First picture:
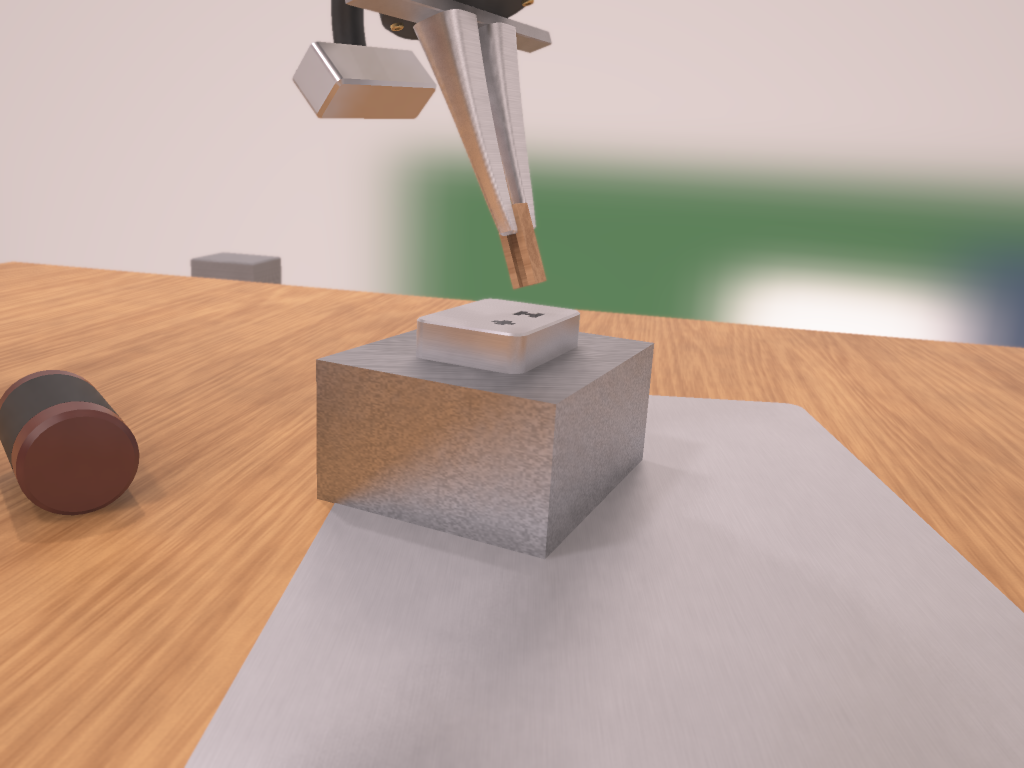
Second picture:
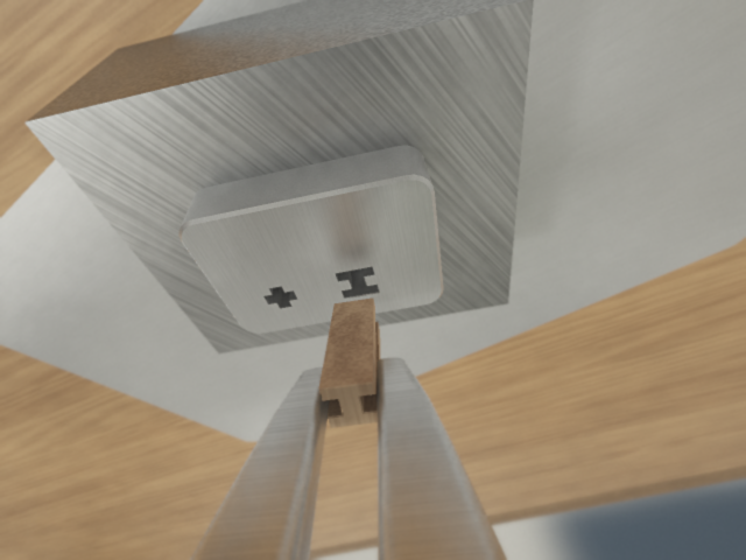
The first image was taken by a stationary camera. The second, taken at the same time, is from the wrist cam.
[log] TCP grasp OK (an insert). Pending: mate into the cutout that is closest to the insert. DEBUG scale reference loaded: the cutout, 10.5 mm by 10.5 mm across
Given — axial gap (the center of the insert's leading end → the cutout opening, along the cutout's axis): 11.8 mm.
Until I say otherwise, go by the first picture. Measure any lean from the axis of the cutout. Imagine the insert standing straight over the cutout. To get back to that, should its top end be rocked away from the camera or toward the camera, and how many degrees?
Toward the camera, 8 degrees.

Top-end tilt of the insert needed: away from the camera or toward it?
The top end needs tilting 8° toward the camera.

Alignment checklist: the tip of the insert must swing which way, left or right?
left

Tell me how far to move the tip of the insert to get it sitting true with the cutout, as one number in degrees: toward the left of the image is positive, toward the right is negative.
18°

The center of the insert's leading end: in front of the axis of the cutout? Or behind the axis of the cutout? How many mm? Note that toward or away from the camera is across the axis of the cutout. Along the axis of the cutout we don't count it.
In front, 0.7 mm

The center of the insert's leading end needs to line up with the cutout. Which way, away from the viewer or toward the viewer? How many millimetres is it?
Away, 0.7 mm

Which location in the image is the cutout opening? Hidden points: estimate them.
(528, 314)

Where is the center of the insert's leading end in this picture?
(530, 285)

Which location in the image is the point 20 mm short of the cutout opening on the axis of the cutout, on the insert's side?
(531, 264)

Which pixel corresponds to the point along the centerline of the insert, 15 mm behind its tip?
(520, 248)

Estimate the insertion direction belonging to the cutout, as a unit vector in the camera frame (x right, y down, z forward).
[-0.06, 0.97, 0.25]

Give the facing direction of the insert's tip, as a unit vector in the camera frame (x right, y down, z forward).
[0.25, 0.96, 0.12]

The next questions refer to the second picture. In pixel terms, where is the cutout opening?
(357, 283)

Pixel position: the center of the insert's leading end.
(357, 317)

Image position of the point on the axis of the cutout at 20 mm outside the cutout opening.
(361, 341)

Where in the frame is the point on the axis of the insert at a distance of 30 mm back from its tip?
(351, 399)

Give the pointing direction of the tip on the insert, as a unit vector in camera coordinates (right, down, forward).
[0.01, -0.45, 0.90]

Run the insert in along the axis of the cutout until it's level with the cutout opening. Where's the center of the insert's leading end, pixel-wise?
(355, 284)

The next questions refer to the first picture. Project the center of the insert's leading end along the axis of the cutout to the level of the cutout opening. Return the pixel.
(528, 314)
